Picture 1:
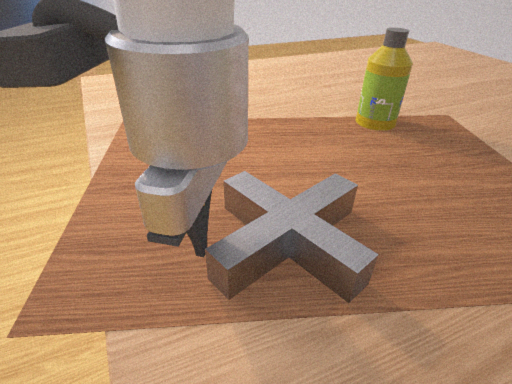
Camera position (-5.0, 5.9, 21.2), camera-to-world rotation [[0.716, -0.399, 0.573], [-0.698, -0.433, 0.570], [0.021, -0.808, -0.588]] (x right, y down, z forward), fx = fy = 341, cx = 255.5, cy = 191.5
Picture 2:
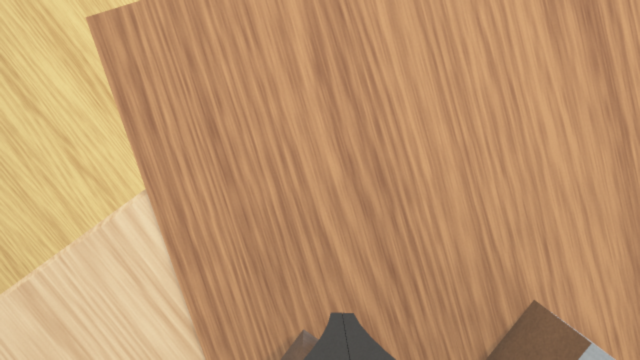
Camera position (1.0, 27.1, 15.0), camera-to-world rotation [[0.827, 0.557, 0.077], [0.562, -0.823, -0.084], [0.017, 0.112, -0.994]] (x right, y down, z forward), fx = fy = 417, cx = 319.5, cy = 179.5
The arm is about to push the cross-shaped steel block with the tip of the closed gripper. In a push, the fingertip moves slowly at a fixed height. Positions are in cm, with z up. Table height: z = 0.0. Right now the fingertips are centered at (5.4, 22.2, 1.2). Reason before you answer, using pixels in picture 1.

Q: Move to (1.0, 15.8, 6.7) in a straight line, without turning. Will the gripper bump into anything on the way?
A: Path of the gripper's tip: (201, 253) to (201, 288)
Height above the table: 1.2 cm to 6.7 cm
After 1.8 cm, a finger hits the cross-shaped steel block at (205, 248).
Answer: Yes
